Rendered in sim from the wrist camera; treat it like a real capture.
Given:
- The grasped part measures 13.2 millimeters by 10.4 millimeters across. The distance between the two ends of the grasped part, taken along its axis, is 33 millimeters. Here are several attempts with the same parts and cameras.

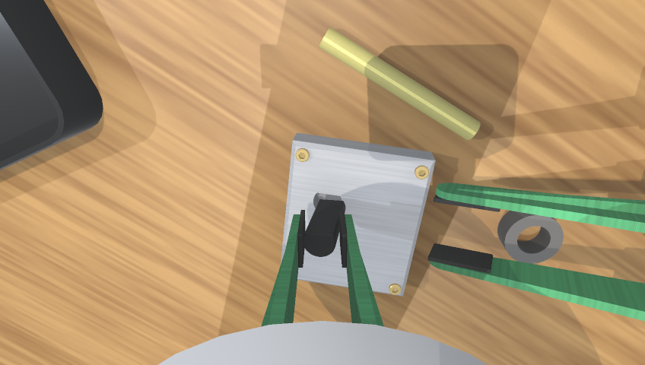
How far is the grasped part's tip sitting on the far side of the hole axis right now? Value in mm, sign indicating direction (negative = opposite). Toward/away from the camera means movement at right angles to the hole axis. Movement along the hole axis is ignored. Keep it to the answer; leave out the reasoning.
0.0

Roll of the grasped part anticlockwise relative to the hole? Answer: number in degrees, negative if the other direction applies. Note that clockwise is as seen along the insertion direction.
7

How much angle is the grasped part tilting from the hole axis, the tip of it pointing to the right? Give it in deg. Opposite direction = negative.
5
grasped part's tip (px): (331, 207)
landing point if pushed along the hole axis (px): (332, 203)
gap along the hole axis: 4.5 mm

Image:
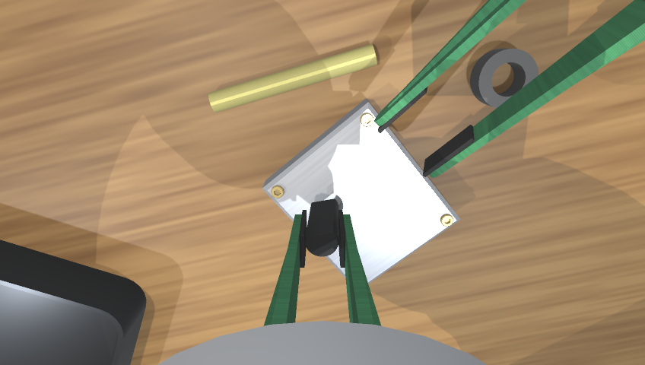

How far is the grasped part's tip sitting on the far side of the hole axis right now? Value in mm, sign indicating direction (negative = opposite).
-2.9

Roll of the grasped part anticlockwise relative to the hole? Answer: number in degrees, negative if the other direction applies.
-28

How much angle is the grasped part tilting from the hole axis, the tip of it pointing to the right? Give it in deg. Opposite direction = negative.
3
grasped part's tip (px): (324, 207)
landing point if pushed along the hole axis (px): (324, 200)
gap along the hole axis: 8.7 mm

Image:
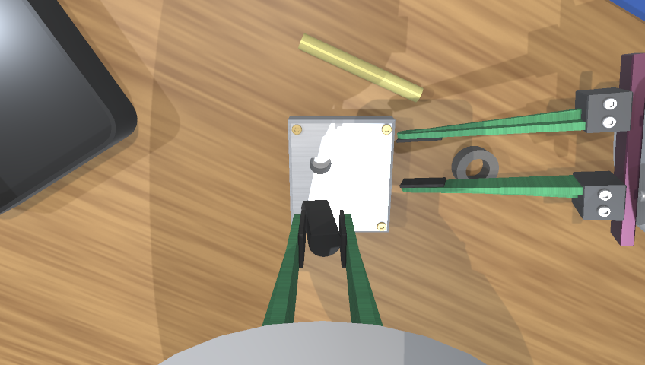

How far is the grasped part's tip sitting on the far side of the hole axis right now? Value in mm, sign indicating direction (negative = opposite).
1.4

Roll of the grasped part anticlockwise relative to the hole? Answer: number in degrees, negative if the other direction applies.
0

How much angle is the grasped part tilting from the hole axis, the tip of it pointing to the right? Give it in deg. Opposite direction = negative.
-8
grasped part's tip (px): (315, 207)
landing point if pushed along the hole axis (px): (317, 165)
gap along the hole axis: 69.0 mm

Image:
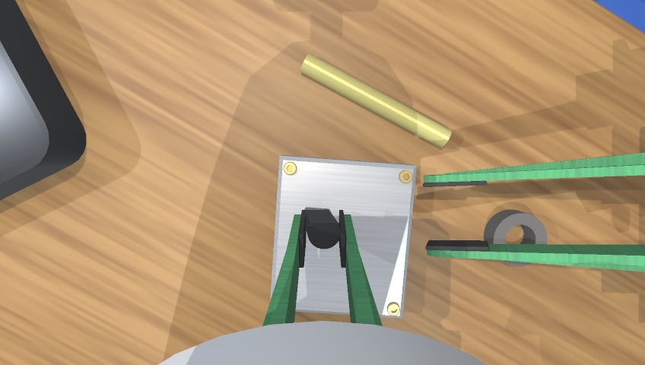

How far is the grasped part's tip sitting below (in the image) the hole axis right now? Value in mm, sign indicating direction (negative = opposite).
0.2

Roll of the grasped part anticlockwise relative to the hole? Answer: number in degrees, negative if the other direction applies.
4

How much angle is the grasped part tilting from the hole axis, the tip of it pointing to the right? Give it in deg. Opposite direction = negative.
-5
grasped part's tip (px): (317, 217)
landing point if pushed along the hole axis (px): (317, 216)

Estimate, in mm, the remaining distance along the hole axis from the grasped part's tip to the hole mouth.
Hard to tell from nearly end-on: probably 0 to 20 mm. A side view would help.

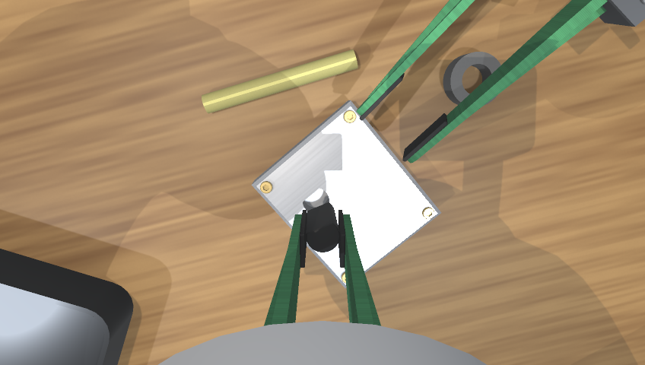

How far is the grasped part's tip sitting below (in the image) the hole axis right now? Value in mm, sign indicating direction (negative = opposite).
1.5

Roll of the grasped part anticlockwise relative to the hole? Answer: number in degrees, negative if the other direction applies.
-18

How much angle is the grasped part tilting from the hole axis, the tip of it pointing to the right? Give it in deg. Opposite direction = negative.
0
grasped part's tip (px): (320, 213)
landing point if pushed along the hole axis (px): (319, 203)

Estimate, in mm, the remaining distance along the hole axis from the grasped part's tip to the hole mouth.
Hard to tell from nearly end-on: probably 14 to 36 mm. A side view would help.

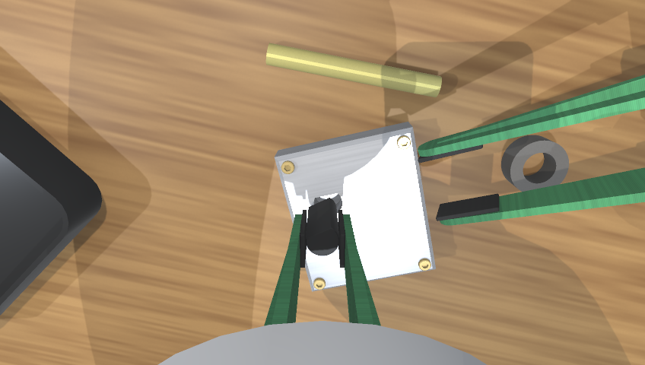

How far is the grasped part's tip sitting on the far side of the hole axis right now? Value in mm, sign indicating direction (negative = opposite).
0.3

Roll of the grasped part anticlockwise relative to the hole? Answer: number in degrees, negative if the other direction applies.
13

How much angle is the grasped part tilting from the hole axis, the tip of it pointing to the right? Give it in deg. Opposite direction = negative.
-2
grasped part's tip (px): (322, 208)
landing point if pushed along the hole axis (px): (322, 203)
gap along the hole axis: 6.6 mm

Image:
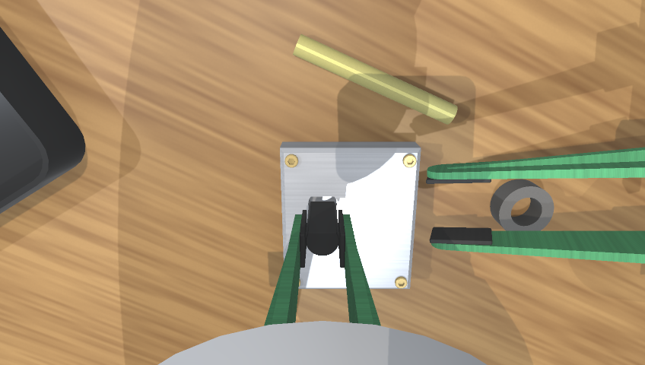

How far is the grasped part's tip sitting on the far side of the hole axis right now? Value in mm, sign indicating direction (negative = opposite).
0.0

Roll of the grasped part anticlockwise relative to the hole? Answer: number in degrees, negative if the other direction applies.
0

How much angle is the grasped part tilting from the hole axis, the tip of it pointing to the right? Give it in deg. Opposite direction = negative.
0
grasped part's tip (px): (322, 208)
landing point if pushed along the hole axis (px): (322, 204)
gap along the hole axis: 5.5 mm

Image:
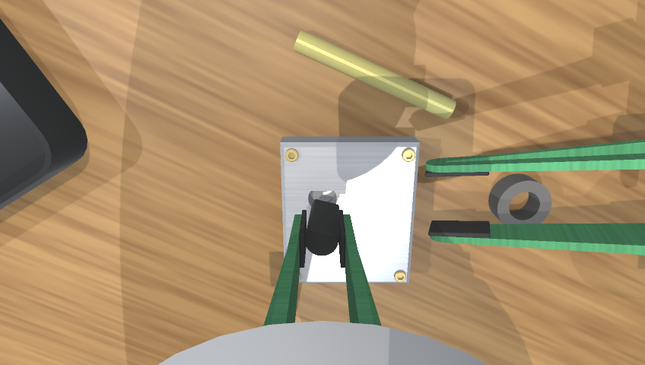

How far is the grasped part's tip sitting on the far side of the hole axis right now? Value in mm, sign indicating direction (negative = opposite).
2.0

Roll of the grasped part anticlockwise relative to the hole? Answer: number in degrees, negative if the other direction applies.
-13

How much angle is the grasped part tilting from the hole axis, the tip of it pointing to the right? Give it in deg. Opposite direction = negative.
3
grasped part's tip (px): (325, 208)
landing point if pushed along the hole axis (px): (325, 202)
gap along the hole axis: 8.1 mm
